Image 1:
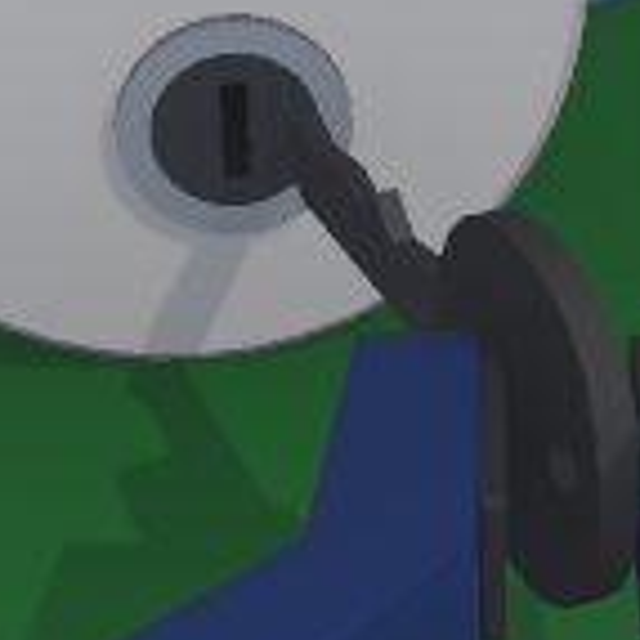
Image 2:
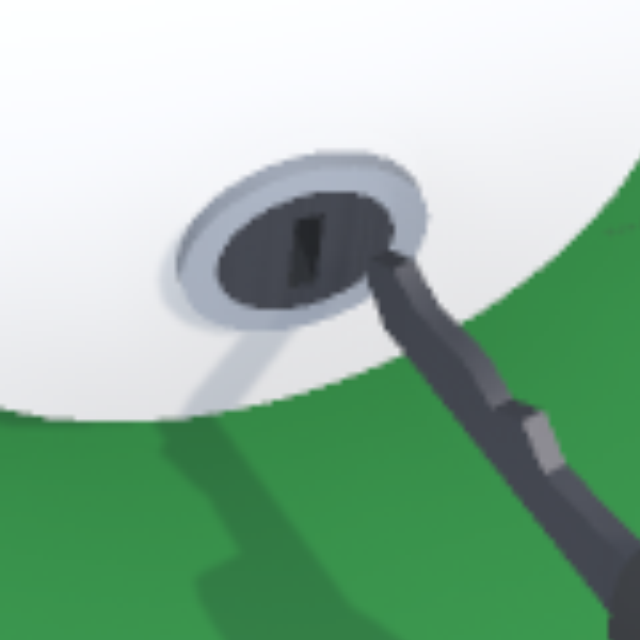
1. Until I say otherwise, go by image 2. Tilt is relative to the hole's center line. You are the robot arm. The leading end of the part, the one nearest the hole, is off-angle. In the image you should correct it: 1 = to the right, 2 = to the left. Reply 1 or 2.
1
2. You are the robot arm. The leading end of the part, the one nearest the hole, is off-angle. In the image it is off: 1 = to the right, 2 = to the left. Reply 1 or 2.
2
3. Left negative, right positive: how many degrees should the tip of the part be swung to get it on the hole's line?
15°
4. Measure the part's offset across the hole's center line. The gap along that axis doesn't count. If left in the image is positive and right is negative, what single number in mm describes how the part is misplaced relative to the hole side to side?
-5 mm
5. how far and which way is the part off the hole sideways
5 mm right
